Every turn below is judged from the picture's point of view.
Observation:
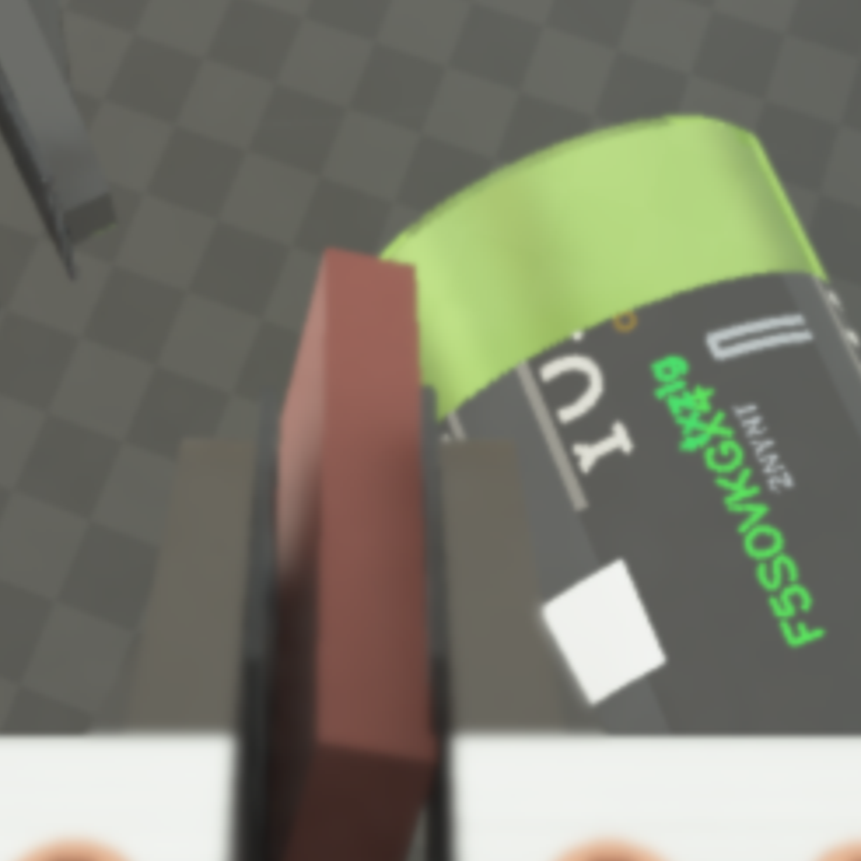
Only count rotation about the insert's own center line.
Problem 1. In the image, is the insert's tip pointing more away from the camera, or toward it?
away
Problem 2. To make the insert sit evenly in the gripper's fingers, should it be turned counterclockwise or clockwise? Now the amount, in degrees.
counterclockwise, 13 degrees
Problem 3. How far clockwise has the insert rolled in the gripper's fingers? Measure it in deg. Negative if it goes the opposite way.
13
